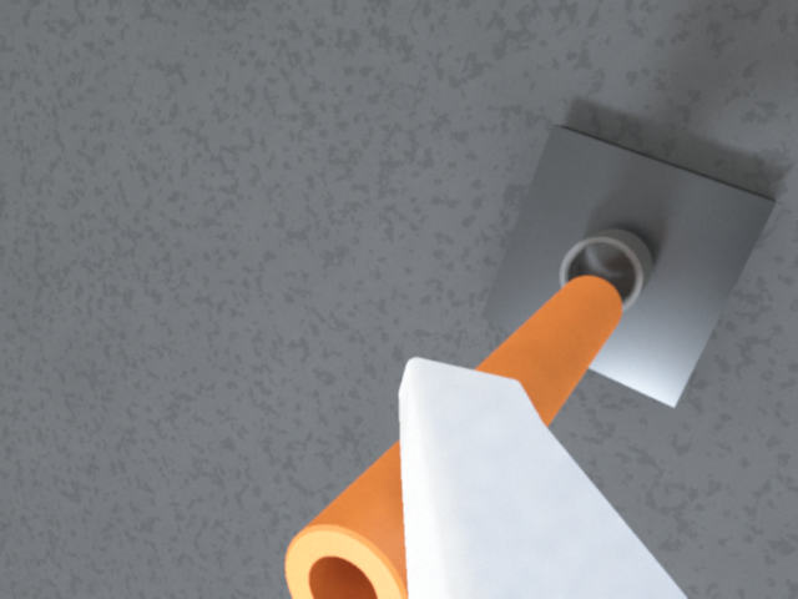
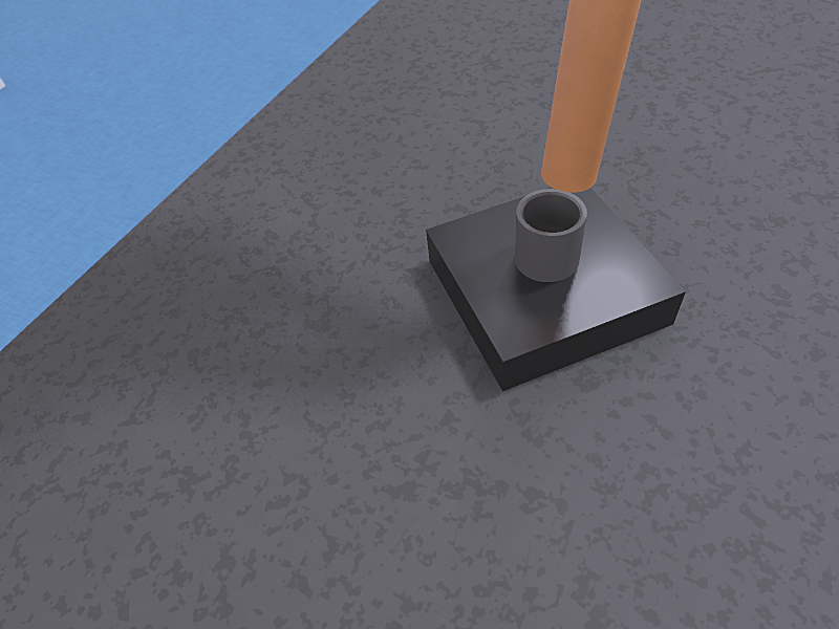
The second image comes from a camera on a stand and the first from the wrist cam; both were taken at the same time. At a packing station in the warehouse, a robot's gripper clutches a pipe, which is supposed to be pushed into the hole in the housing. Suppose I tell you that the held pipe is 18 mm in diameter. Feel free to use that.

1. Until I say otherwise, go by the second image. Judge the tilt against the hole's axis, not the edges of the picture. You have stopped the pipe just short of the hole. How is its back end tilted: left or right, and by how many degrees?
Right, 4°
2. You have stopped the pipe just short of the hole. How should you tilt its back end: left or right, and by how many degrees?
Left, 4°
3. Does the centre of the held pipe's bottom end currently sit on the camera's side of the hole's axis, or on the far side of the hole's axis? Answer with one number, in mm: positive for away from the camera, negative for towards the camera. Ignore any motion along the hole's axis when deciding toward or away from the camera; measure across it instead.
4.9
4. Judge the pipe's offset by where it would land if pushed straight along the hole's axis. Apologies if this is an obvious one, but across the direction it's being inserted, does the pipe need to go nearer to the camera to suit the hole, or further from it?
nearer
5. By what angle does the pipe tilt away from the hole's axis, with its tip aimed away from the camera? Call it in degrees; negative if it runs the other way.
-2
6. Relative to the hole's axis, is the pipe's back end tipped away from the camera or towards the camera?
away
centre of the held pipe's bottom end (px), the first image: (589, 307)
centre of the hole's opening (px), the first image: (600, 277)
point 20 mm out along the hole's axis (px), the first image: (586, 289)
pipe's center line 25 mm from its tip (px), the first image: (566, 333)
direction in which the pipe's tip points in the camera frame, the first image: [0.46, -0.26, 0.85]
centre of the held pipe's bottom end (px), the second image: (568, 175)
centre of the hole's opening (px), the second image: (551, 211)
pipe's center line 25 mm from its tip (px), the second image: (582, 106)
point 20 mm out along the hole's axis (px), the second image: (556, 163)
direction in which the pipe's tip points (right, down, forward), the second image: [0.02, 0.65, 0.76]
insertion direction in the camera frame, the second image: [0.09, 0.62, 0.78]
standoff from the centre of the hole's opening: 12.0 mm
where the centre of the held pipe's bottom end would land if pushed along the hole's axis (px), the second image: (565, 202)
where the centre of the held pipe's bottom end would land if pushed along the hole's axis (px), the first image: (597, 299)
